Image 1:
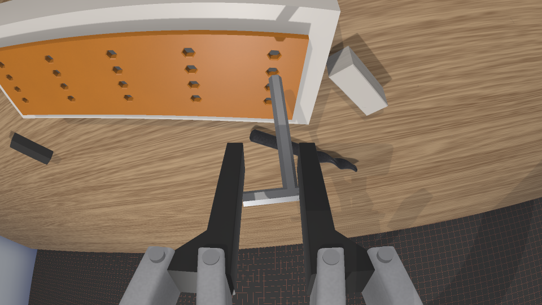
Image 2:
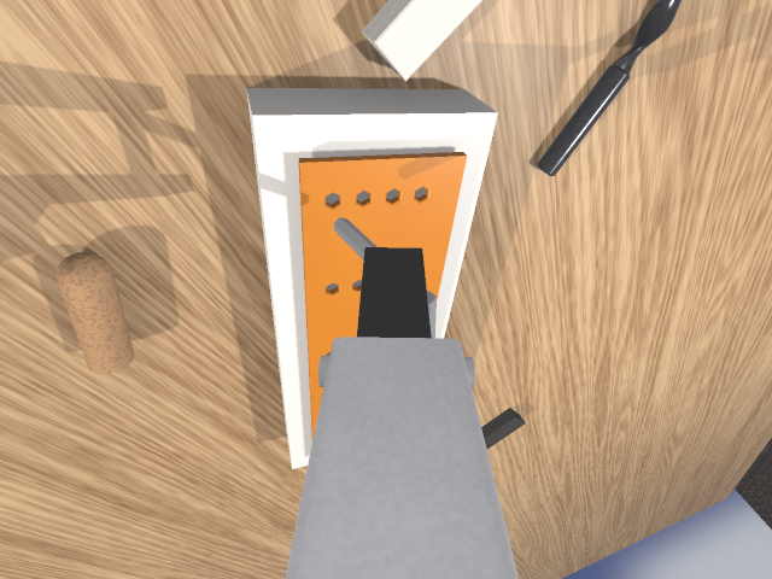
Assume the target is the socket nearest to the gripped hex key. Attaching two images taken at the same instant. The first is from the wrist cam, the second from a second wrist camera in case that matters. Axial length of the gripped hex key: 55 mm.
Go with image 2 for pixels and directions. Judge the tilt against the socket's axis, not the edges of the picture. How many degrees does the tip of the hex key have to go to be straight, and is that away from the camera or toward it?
3°, toward the camera
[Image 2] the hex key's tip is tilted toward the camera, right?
no
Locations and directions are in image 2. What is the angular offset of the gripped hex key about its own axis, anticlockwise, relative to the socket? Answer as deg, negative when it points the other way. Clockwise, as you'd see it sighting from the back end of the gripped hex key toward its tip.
4
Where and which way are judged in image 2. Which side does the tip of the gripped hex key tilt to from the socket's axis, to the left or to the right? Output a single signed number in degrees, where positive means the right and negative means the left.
-12
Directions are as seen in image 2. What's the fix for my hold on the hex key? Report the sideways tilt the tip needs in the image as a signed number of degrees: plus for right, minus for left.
12°
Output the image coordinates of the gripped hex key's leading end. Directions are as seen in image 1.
(274, 77)
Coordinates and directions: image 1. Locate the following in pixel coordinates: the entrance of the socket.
(274, 55)
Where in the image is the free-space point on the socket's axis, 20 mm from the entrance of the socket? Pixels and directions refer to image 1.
(274, 85)
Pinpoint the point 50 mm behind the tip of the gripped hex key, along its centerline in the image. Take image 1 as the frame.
(290, 188)
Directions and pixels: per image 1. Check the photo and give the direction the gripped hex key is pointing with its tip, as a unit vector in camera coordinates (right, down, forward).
[-0.11, -0.93, 0.34]
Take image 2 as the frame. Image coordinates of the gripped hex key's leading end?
(340, 224)
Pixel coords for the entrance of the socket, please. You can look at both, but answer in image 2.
(333, 201)
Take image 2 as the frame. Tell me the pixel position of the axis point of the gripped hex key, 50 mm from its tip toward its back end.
(419, 301)
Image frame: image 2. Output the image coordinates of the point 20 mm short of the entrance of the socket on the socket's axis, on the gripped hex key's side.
(346, 230)
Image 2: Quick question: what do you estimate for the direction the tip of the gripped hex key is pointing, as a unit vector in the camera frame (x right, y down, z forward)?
[-0.48, -0.49, 0.73]
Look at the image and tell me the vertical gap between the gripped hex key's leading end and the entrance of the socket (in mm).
16 mm
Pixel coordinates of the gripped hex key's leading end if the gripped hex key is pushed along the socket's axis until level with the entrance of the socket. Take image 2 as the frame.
(331, 201)
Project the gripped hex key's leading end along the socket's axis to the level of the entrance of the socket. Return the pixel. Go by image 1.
(274, 54)
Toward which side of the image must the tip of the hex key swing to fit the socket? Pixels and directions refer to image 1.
Right
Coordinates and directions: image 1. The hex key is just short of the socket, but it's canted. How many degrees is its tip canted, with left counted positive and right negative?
+6°
